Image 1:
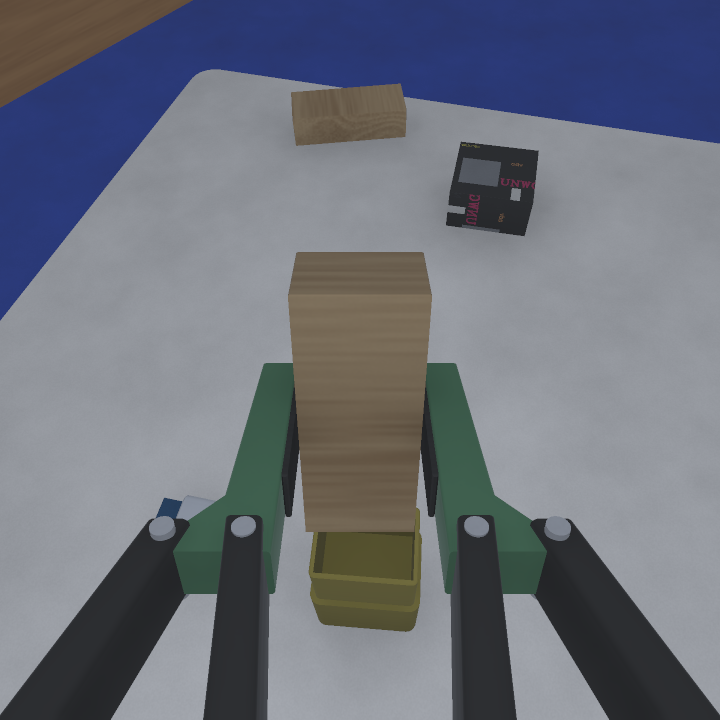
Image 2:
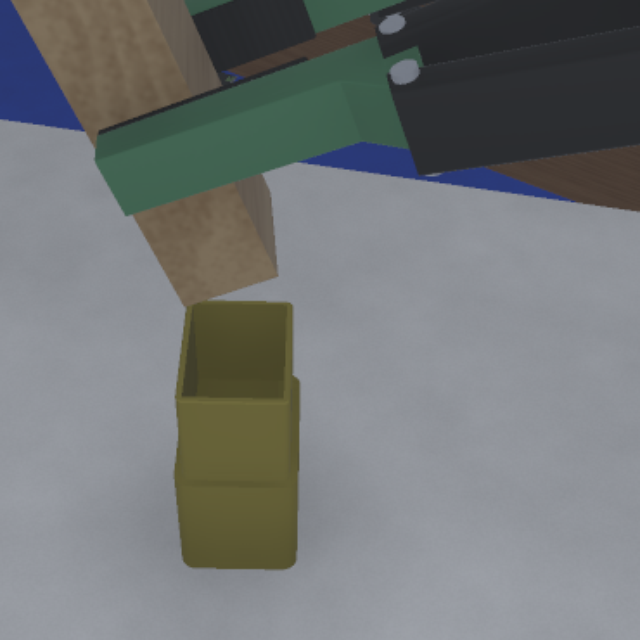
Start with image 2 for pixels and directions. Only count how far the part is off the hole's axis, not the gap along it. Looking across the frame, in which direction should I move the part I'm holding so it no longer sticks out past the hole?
To the right.
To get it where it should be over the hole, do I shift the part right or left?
right
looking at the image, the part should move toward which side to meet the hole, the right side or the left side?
the right side
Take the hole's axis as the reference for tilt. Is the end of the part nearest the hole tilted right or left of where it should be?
right
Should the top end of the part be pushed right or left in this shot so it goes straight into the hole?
Right.
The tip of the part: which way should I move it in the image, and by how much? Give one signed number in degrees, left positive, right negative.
20°
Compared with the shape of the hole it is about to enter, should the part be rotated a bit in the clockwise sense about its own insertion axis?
Yes
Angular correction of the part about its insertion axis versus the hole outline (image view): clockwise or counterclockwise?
clockwise
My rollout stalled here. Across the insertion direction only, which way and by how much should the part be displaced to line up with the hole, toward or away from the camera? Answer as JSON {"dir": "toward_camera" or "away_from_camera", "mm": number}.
{"dir": "away_from_camera", "mm": 1.1}
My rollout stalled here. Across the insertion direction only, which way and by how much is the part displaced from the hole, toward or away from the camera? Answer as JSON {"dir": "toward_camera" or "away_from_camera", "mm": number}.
{"dir": "toward_camera", "mm": 1.1}
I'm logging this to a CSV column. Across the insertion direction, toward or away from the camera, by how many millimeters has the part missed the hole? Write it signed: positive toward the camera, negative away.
1.1
